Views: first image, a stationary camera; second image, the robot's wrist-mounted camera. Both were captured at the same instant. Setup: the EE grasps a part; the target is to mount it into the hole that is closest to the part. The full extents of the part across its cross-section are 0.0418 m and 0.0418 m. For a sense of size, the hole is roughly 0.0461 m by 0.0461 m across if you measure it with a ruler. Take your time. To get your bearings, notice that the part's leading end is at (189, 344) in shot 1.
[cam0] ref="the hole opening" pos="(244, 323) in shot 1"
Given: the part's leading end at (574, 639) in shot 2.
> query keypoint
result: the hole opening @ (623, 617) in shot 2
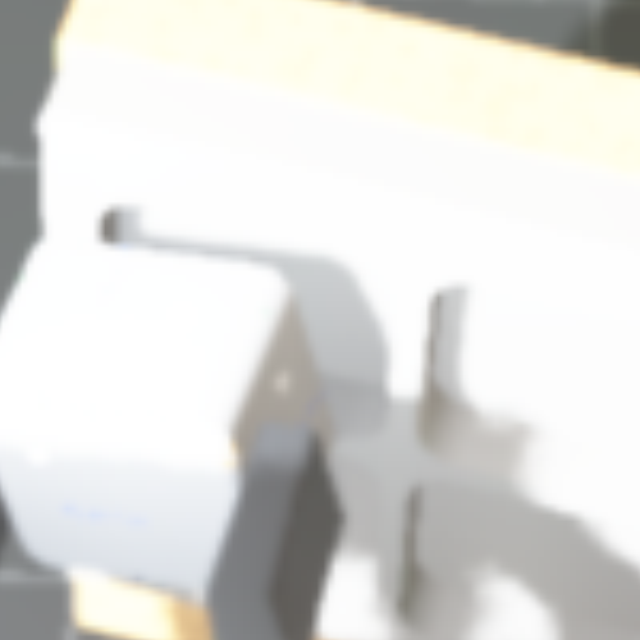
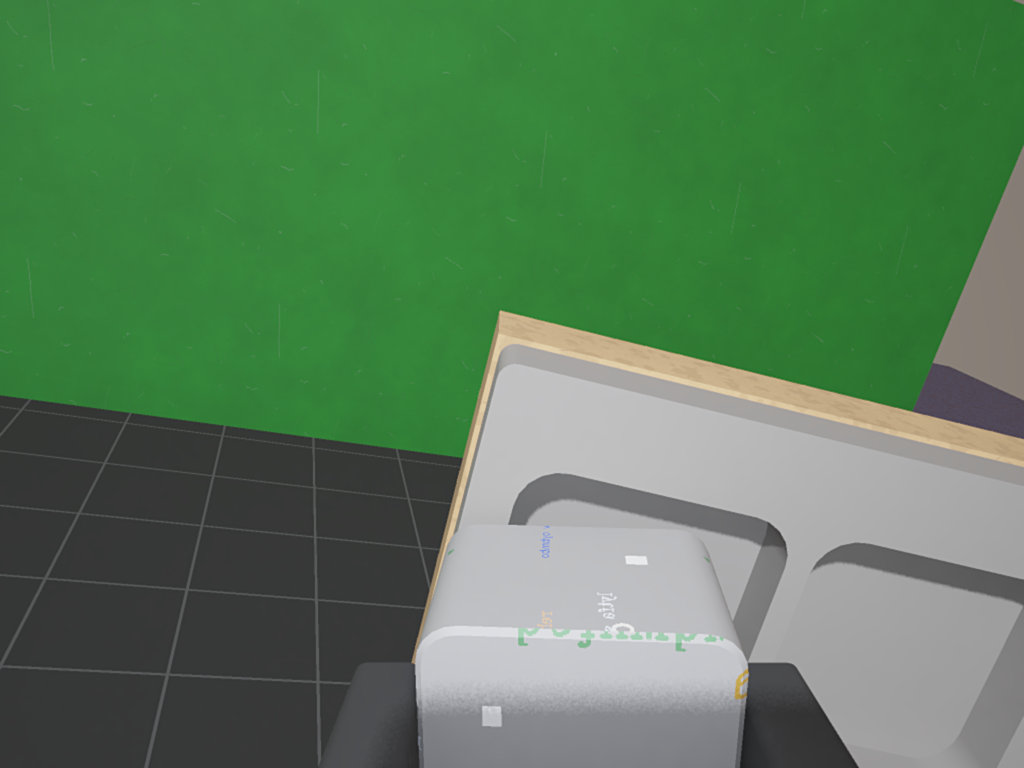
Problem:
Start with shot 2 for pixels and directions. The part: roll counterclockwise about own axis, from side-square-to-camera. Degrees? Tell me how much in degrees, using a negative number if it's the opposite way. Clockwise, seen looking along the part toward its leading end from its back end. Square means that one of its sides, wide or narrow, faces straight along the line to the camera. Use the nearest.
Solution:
-2
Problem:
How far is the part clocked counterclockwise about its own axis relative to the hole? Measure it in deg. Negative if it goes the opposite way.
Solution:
14
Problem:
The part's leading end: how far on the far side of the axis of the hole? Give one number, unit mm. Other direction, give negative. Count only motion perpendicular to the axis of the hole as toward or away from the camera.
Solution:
1
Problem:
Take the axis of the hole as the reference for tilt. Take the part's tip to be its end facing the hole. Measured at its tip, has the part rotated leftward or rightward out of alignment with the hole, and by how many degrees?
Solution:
Rightward, 3°
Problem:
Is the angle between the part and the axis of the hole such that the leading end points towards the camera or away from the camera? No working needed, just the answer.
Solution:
away
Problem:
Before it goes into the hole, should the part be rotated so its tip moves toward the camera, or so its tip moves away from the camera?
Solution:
It should be rotated so its tip moves toward the camera.
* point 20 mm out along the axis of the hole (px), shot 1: (208, 428)
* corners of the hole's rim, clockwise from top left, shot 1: (94, 190), (401, 264), (385, 448), (99, 378)
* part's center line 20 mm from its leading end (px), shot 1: (144, 446)
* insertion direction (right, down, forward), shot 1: [0.25, -0.84, 0.48]
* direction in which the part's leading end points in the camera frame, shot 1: [0.31, -0.82, 0.47]
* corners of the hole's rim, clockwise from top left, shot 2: (524, 463), (800, 527), (711, 754), (459, 701)
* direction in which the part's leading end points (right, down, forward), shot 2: [0.06, -0.28, 0.96]
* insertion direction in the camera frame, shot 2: [0.00, -0.30, 0.95]
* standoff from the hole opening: 3 mm
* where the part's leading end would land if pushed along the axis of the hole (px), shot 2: (572, 629)
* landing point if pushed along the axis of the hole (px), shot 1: (195, 328)
